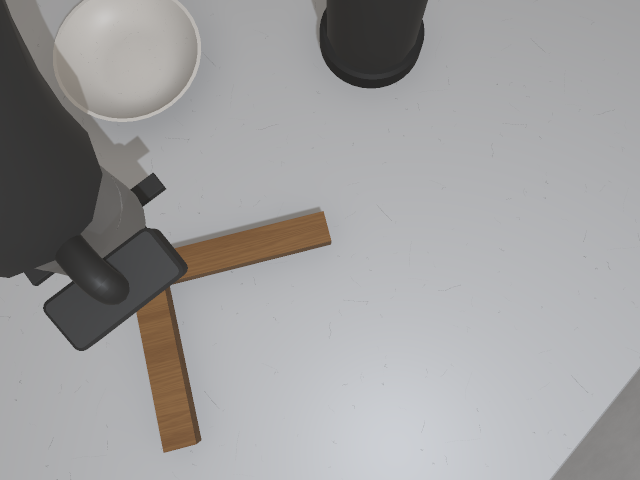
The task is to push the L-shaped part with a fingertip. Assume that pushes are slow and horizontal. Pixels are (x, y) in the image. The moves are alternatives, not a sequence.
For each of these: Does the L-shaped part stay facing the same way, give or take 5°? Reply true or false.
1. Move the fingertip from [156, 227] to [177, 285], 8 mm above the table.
false
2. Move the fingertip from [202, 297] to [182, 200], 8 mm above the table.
true
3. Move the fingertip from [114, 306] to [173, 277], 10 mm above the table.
false
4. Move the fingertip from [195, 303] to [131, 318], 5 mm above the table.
true
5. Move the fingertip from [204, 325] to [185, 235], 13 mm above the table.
true
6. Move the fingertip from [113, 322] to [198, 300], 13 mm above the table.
true
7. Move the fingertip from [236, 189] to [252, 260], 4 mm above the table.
false
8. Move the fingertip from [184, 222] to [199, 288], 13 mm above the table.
true
